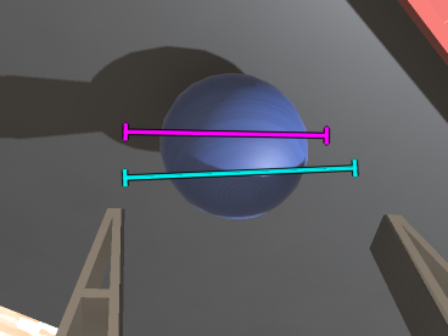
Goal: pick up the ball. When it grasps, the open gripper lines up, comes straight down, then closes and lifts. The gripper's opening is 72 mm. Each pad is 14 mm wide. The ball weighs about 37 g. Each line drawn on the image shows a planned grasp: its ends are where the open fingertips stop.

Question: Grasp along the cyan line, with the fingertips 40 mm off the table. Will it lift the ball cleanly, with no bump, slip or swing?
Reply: Yes.
